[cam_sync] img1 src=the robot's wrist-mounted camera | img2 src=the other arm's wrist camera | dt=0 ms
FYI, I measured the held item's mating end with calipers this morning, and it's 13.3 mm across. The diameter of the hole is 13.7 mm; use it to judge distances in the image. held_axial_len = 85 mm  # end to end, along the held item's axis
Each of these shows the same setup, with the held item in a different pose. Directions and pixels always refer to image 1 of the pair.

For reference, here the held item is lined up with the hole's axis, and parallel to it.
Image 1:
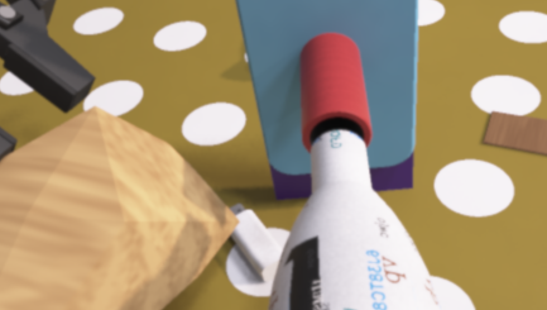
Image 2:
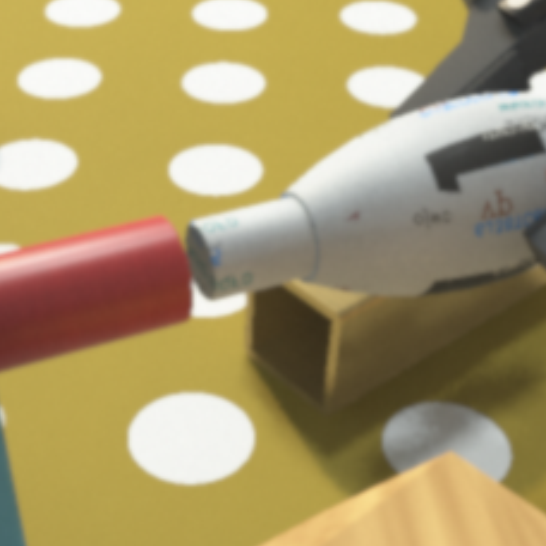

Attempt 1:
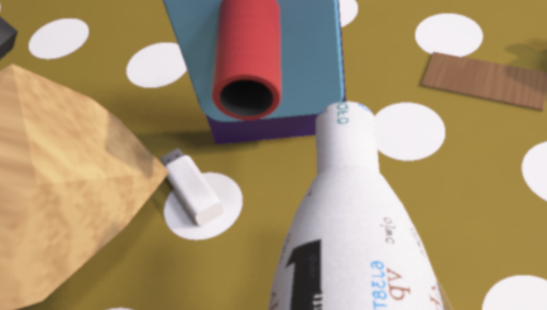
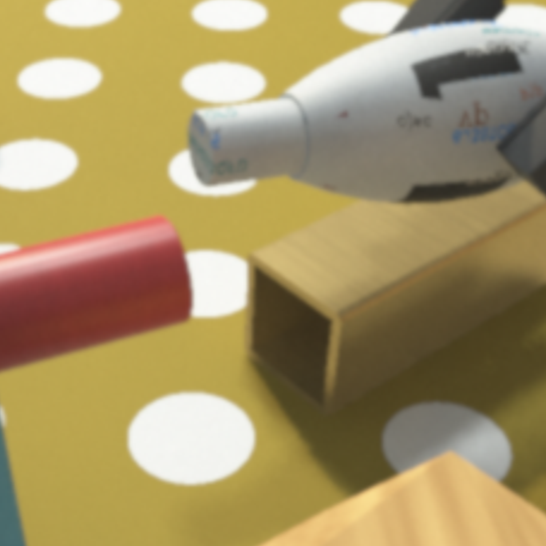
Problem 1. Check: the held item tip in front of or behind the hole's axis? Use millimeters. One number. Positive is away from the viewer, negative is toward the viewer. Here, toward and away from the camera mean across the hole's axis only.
-7.5
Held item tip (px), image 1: [344, 119]

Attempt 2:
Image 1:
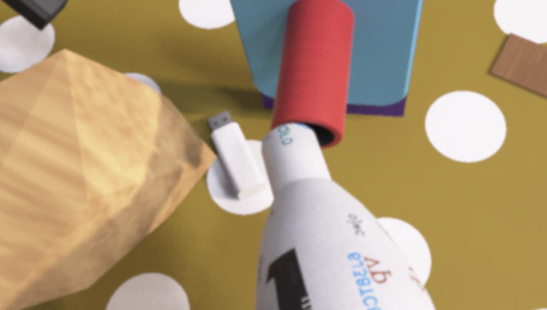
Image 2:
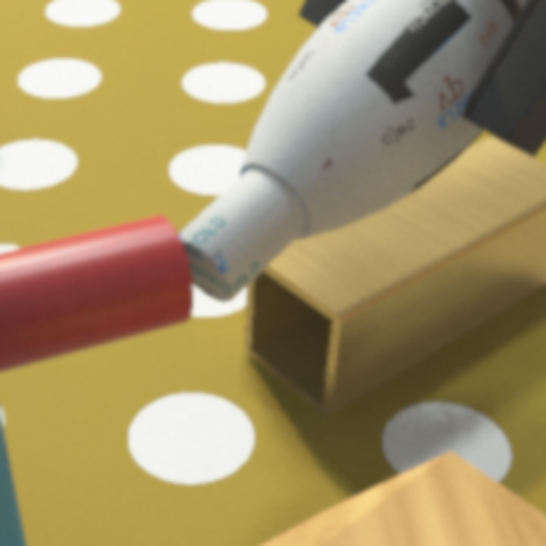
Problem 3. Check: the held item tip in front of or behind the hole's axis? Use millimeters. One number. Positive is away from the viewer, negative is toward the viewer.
-0.7
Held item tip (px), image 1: [287, 143]
